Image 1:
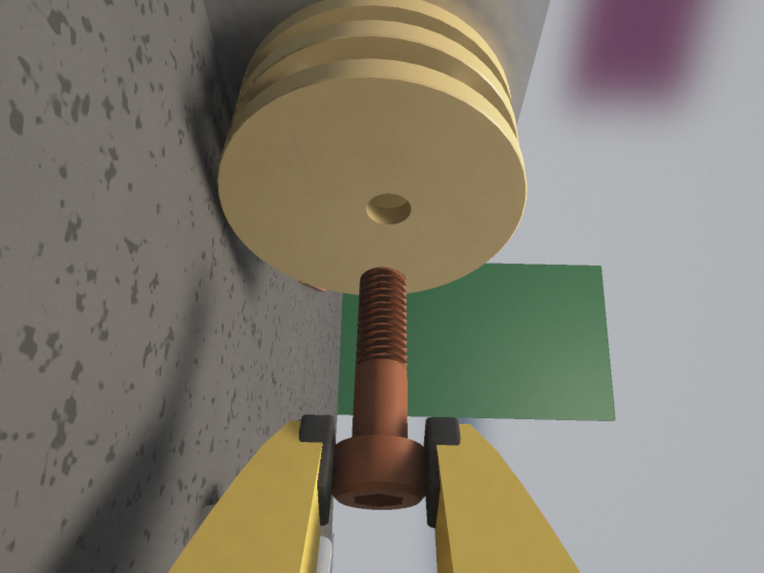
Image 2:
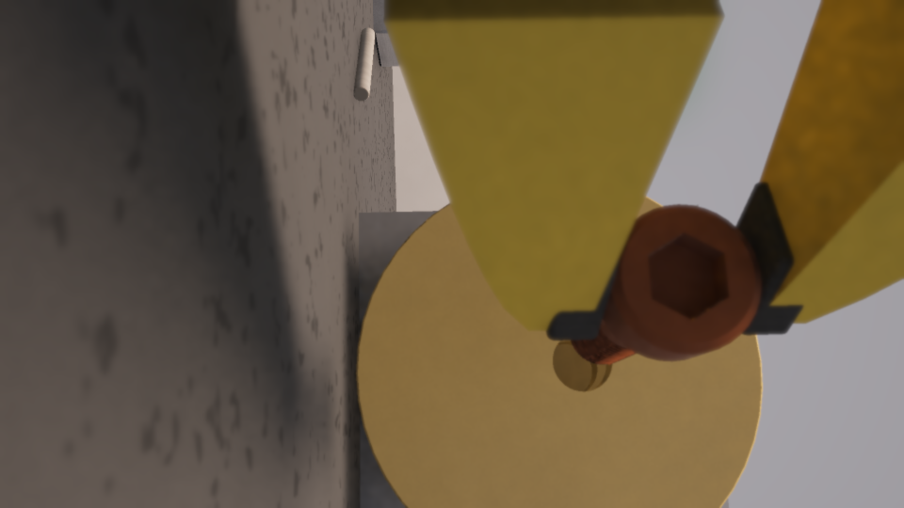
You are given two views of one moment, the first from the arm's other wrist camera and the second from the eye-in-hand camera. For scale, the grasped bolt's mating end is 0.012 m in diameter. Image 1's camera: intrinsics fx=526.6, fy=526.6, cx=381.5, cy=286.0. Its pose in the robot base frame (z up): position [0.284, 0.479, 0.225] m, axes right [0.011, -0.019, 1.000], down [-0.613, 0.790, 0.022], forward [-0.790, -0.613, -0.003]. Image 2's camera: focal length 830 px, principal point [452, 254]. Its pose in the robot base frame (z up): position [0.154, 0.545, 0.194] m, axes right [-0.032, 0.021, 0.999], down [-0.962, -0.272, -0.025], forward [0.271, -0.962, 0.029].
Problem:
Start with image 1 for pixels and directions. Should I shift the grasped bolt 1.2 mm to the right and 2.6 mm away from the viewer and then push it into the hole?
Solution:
Yes. It's already straight, so go ahead.
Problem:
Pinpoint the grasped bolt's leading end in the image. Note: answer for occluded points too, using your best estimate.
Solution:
[382, 279]
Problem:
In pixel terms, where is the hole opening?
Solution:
[388, 209]
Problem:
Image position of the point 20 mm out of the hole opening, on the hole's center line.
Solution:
[387, 265]
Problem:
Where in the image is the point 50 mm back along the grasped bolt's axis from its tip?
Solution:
[378, 486]
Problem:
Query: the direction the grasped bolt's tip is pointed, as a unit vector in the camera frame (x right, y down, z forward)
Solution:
[0.02, -0.82, 0.57]
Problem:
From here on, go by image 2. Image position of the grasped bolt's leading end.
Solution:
[600, 333]
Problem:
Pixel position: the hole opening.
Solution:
[582, 361]
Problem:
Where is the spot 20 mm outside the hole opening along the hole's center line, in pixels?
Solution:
[601, 350]
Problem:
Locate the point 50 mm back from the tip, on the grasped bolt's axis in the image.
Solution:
[681, 280]
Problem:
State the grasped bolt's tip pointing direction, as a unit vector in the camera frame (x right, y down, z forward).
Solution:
[-0.03, 0.22, 0.97]
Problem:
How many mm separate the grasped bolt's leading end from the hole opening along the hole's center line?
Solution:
26.5 mm
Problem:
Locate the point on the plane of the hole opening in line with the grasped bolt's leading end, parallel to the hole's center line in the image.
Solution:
[576, 349]
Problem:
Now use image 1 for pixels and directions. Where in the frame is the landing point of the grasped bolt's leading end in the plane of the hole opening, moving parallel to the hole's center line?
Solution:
[384, 203]
